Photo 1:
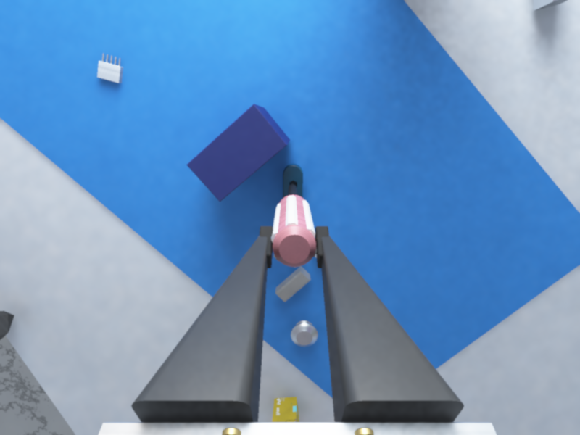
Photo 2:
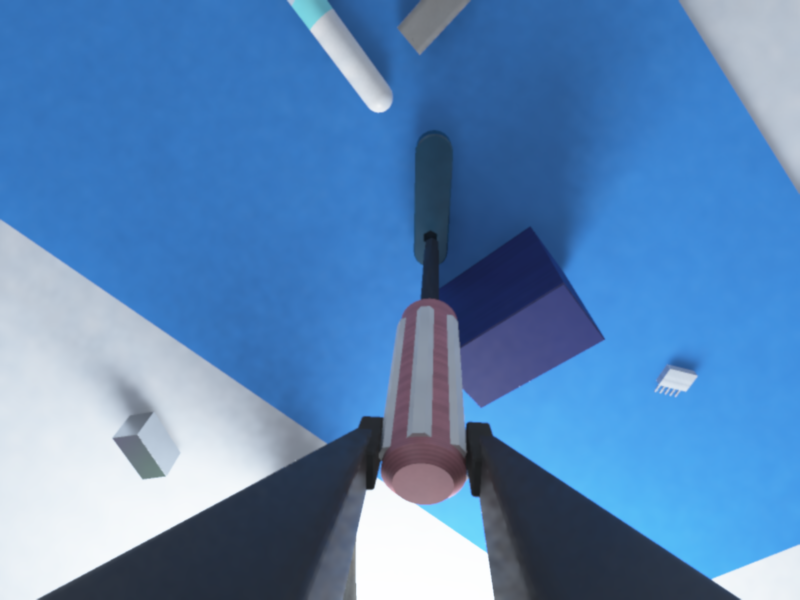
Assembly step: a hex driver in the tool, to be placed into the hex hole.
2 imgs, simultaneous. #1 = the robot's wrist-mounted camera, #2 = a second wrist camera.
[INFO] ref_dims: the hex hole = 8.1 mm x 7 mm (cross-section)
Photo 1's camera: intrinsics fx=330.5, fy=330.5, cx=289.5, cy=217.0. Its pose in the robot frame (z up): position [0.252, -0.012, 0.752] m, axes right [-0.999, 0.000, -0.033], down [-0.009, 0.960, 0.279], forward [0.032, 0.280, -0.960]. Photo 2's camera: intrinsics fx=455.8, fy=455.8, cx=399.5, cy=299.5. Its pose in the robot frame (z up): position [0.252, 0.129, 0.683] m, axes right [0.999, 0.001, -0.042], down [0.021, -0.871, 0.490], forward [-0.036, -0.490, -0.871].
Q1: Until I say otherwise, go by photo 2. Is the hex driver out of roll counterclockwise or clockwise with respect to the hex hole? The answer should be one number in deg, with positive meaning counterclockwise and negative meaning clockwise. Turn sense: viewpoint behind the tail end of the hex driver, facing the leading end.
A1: 0
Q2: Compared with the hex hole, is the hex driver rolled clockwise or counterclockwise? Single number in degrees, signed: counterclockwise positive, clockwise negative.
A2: 0
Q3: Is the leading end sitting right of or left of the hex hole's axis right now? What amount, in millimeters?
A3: Right, 0.6 mm
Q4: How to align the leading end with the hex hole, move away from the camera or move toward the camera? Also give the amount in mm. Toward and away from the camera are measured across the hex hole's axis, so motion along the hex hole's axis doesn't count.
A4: Away, 0.7 mm
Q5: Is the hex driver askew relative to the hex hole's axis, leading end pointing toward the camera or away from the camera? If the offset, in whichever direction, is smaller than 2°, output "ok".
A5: ok
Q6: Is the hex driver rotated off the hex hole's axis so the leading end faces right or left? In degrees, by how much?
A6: Right, 2°
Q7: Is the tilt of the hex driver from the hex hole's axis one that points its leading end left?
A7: No
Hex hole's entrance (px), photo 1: (293, 184)
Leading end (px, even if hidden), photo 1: (292, 187)
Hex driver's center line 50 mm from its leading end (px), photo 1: (292, 201)
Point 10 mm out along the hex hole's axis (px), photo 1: (292, 186)
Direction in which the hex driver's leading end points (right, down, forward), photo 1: [0.00, -0.28, 0.96]
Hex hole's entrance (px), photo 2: (430, 237)
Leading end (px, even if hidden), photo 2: (431, 244)
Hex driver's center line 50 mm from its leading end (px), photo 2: (430, 292)
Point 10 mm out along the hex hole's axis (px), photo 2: (430, 245)
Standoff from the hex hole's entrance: 10.8 mm
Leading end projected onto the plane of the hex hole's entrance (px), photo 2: (431, 236)
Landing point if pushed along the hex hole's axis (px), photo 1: (292, 185)
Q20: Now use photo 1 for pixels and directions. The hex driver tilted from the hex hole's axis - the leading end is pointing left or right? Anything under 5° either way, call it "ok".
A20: ok
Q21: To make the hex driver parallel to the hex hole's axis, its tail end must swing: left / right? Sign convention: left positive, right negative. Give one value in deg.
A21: +2
